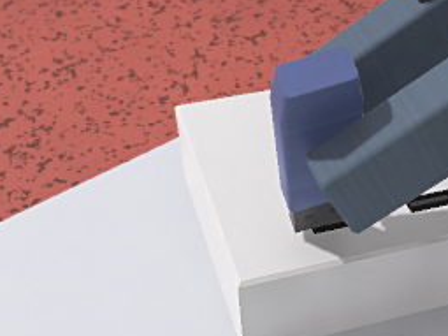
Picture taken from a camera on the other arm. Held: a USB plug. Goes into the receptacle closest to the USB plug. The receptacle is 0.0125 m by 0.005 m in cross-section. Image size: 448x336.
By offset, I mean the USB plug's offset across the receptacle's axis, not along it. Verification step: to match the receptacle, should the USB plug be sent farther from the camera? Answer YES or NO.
YES

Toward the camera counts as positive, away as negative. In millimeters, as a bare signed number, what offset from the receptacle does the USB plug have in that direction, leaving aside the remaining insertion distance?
3

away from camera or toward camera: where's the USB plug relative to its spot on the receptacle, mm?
toward camera, 3 mm

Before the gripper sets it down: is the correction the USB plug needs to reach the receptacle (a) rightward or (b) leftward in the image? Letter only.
a

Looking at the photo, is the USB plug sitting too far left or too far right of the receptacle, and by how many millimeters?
Too far left, 4 mm

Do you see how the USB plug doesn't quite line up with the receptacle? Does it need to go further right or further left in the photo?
It needs to go further right.

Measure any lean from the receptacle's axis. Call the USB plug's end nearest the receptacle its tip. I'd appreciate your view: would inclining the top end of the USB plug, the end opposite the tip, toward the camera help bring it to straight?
No

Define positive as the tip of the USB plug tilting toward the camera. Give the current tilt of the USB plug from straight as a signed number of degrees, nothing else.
-20

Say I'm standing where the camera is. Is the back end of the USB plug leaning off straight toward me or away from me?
Toward
